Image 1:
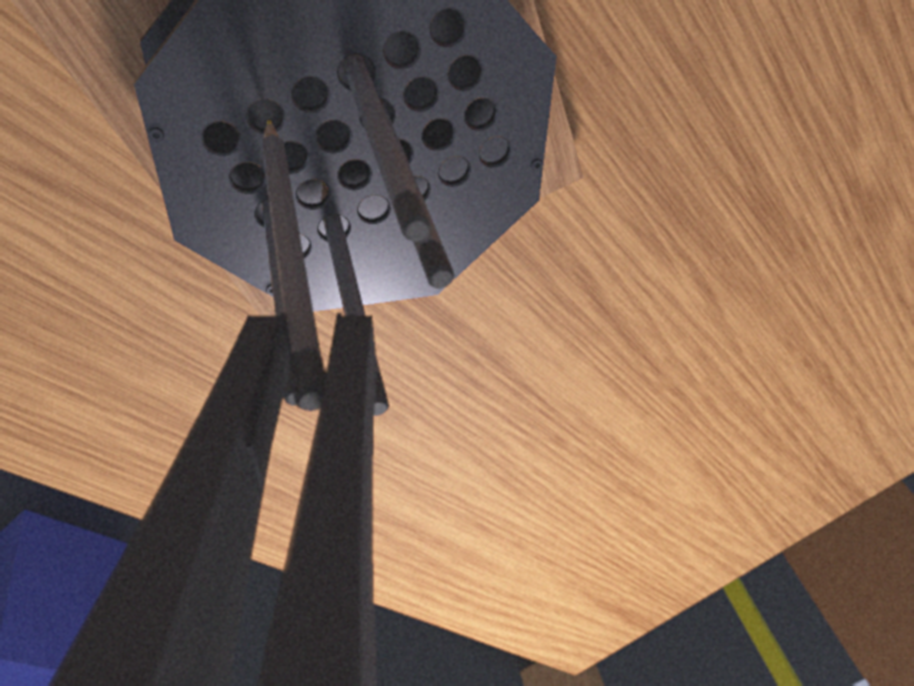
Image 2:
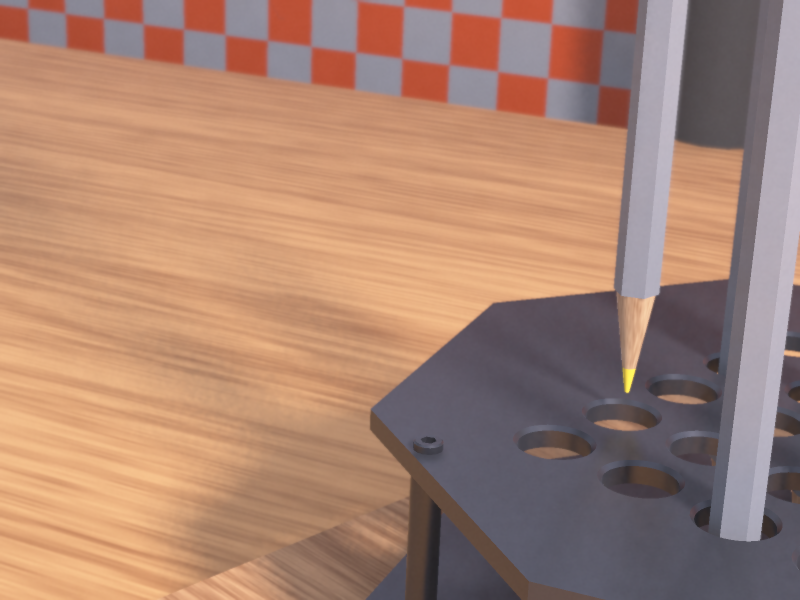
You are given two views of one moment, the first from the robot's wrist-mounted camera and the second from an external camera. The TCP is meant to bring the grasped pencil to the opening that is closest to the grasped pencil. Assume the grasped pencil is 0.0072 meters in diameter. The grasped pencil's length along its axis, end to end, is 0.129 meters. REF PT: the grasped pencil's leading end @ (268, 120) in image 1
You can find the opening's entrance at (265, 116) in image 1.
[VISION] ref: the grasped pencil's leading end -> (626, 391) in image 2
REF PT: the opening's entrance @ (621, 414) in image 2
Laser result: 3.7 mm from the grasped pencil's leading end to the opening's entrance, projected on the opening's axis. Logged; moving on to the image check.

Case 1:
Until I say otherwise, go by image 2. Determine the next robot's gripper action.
It's lined up and straight, so slide it straight in.
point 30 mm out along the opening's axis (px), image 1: (272, 160)
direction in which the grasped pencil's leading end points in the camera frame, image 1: [-0.25, -0.65, 0.72]
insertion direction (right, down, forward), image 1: [-0.25, -0.65, 0.72]
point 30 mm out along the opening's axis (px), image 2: (638, 234)
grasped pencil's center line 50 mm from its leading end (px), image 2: (655, 81)
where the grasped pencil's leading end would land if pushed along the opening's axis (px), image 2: (624, 412)
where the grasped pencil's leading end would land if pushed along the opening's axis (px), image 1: (268, 115)
